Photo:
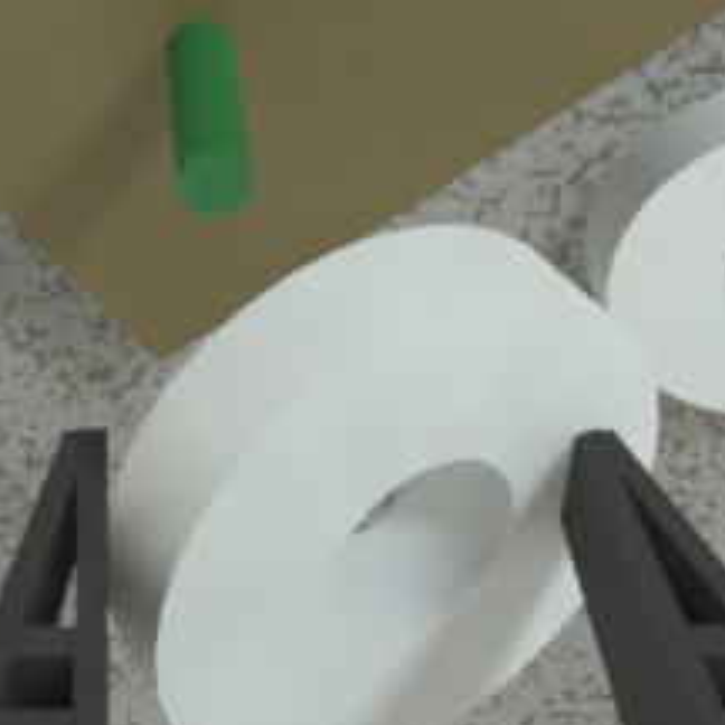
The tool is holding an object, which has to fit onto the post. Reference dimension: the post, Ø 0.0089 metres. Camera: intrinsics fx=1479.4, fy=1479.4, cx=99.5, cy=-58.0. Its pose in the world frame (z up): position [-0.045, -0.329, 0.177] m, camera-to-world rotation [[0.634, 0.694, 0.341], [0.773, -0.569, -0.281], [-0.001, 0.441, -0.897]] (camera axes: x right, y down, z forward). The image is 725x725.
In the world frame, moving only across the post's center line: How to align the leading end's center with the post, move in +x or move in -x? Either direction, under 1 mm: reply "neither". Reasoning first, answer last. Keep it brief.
Move right ≈ -9.2 mm, along [0.49, 0.87, 0.00]
Move away from the camera ≈ -8.5 mm, along [0.87, -0.49, 0.00]
x: -9.2 × 0.49 + -8.5 × 0.87 = -11.9 mm
So: -x
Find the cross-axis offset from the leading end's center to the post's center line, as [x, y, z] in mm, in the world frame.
[-11.9, -3.9, 0.0]
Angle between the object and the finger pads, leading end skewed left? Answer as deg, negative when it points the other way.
25
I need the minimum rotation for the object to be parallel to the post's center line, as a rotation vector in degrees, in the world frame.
[20, -15, 0]
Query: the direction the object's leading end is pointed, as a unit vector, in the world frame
[-0.25, -0.33, -0.91]
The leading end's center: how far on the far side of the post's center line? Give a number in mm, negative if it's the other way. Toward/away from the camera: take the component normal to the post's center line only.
8.5
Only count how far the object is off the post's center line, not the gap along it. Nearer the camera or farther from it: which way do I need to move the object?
Nearer the camera.
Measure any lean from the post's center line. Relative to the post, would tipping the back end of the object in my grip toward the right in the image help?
No
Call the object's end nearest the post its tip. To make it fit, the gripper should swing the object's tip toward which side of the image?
Right
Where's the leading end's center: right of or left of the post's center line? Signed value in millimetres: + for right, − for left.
9.2
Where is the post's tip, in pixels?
(215, 183)
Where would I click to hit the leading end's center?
(353, 464)
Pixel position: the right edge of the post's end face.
(255, 178)
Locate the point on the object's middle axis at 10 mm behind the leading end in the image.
(417, 541)
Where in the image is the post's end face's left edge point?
(176, 189)
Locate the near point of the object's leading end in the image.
(331, 250)
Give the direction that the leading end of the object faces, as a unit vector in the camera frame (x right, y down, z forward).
[-0.42, -0.38, 0.82]
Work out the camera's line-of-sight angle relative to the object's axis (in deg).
55
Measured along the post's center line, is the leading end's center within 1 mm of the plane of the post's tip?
No
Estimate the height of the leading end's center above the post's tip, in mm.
34.6
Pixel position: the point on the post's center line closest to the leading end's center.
(242, 408)
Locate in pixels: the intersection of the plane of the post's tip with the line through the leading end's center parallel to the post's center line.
(306, 232)
